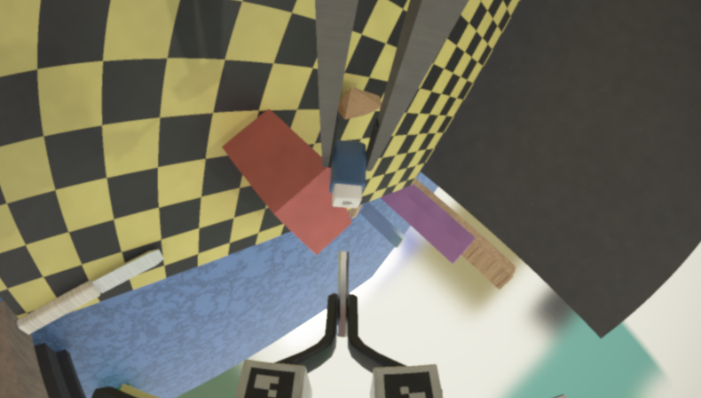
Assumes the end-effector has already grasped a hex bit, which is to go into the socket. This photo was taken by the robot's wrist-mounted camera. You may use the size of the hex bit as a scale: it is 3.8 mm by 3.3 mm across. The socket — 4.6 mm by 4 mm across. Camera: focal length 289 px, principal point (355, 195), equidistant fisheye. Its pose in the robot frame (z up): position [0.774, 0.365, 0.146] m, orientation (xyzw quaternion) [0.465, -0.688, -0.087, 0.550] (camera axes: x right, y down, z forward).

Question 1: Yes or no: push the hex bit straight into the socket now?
No. Tilt the hex bit's rear end 3° toward the camera, pivoting on its leading end. Roll it 9° clockwise, as seen from its rear end. Shift the hex bit 3 mm toward the camera. Then push it straight in.
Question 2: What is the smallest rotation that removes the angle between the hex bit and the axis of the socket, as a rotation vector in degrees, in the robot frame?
[-1, 2, -2]
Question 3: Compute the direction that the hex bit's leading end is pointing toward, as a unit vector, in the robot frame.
[0.23, -0.66, -0.72]
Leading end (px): (343, 251)
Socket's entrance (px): (346, 203)
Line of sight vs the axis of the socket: 69°
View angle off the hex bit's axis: 82°
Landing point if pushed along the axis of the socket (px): (345, 206)
